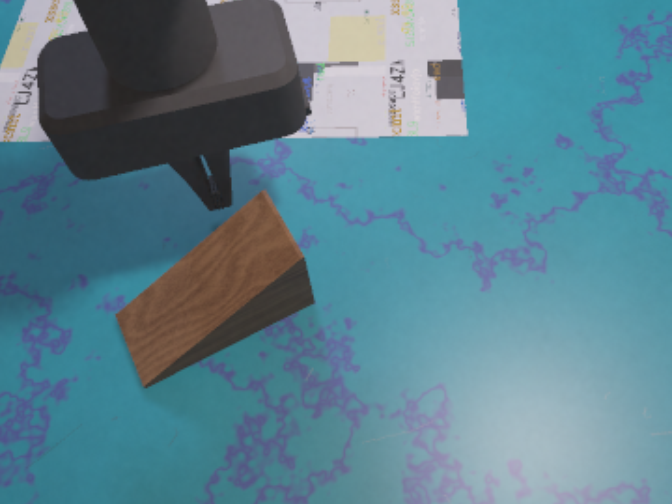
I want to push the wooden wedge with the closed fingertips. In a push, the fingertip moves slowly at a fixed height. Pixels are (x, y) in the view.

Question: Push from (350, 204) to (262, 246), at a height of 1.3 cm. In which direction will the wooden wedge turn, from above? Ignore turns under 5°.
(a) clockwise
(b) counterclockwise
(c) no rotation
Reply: b
